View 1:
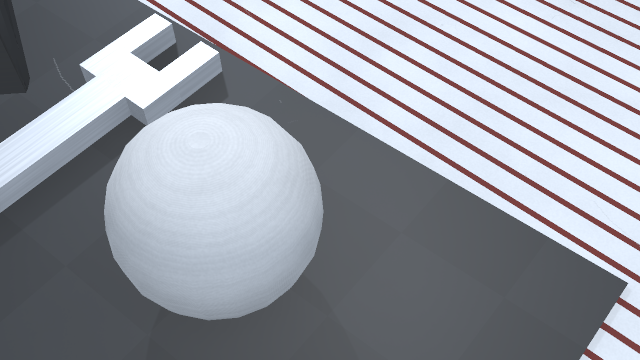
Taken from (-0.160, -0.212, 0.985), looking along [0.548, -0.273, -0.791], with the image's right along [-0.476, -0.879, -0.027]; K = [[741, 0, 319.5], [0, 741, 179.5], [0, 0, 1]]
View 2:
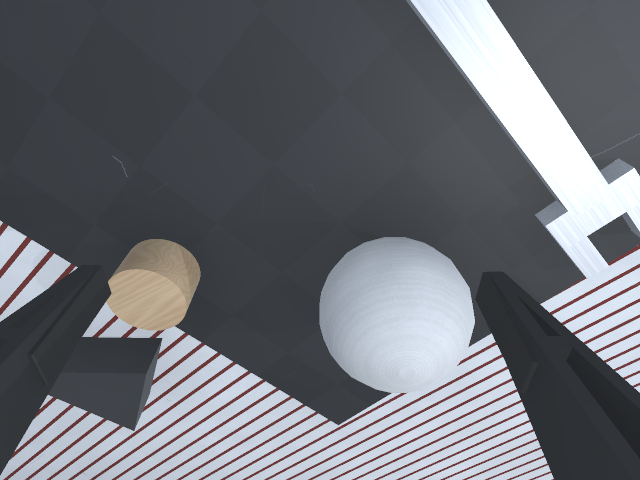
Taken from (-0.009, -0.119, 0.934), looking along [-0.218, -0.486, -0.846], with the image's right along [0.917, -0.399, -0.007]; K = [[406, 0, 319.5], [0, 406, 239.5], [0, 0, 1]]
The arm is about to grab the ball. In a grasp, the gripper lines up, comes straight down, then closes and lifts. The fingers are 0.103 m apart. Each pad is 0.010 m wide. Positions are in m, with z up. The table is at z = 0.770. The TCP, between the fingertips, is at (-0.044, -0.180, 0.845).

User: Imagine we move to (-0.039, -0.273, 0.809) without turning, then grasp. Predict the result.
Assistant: A finger catches its edge, and pushes it aside.

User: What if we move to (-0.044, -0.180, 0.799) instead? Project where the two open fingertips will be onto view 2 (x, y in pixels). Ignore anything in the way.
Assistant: (163, 202) and (438, 207)

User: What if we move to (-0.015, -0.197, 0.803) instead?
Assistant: (250, 217) and (529, 221)
